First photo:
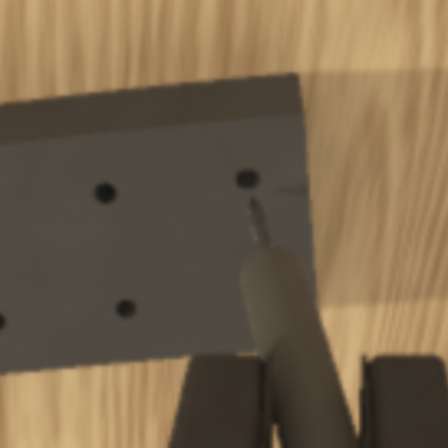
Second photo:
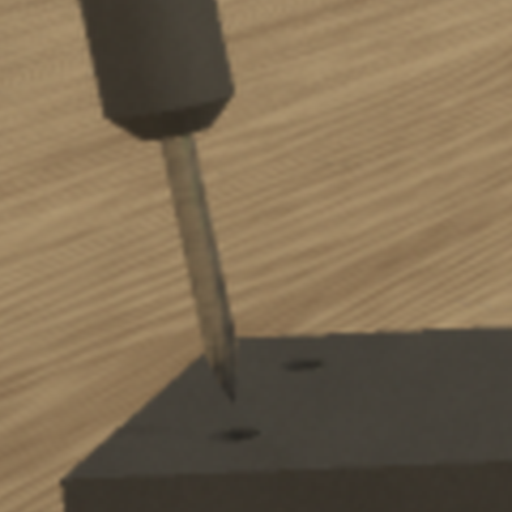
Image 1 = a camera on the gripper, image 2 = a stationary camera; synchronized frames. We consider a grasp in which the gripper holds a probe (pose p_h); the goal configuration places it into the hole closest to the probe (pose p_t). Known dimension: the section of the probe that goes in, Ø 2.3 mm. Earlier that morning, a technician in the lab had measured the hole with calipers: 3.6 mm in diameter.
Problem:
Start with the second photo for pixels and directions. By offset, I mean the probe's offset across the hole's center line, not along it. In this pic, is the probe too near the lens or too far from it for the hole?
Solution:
Too far
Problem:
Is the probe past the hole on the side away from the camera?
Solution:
Yes
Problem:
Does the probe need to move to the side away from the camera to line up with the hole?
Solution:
No
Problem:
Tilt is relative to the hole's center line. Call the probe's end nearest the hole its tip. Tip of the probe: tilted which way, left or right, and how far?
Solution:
5.8° to the right
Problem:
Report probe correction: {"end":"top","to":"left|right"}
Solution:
{"end":"top","to":"right"}
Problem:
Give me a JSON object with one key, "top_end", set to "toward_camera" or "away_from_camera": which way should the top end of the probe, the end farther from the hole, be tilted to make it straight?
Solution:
{"top_end": "toward_camera"}
